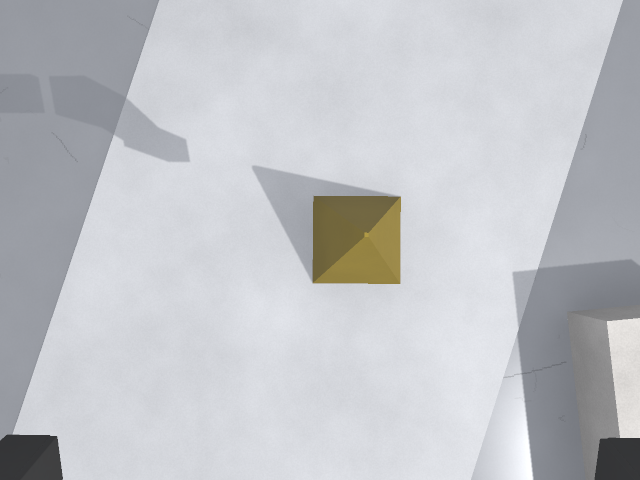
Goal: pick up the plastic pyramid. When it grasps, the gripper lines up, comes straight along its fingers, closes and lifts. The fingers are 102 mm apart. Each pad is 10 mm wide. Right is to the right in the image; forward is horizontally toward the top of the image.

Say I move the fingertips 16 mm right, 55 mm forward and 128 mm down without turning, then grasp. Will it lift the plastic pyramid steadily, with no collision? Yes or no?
Yes

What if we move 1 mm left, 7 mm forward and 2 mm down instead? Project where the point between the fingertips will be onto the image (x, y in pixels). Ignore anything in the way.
[322, 417]

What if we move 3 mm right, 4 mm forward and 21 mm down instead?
[341, 405]

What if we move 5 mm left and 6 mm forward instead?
[299, 427]

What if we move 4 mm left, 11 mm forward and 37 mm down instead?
[313, 359]
